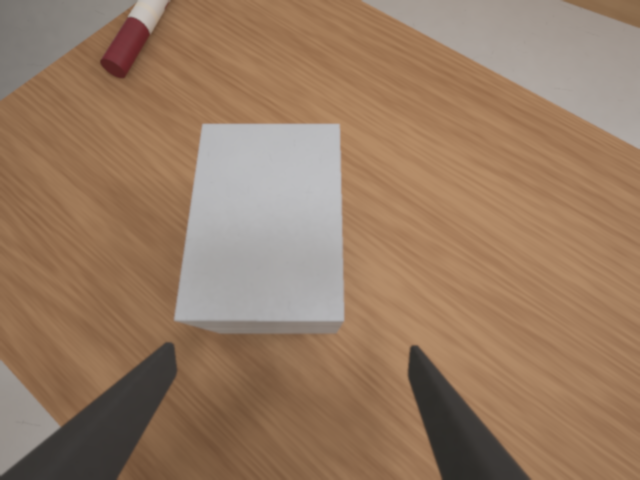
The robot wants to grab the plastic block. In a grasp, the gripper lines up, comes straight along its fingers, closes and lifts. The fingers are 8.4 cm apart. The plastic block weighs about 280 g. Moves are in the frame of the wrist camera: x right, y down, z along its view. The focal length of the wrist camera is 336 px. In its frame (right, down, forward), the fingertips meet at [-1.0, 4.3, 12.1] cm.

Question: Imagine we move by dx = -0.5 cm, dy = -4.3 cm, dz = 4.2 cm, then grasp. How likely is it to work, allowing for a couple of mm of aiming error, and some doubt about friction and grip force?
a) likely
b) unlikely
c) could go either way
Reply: a
